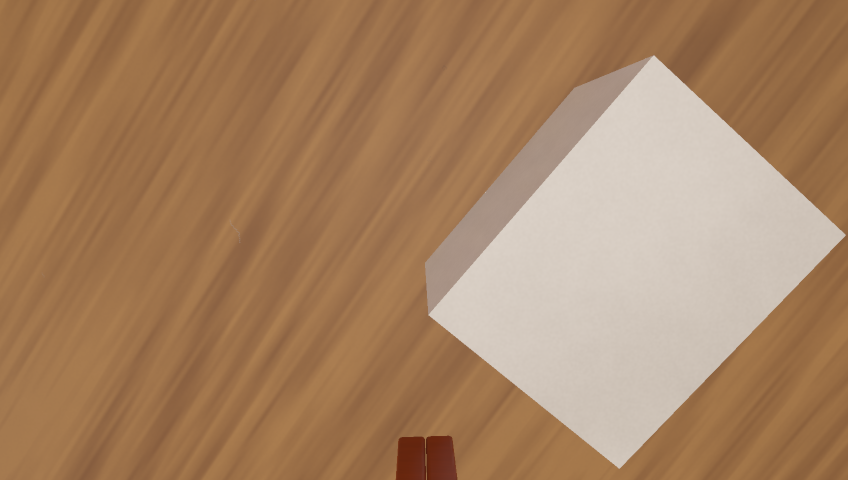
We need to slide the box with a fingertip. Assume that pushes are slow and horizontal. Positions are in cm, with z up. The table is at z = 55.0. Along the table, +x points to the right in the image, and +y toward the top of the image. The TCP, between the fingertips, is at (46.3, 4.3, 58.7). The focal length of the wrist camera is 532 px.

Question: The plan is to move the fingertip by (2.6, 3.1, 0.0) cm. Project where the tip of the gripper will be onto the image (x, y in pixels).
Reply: (538, 334)

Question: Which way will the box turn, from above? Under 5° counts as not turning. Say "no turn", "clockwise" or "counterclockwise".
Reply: no turn
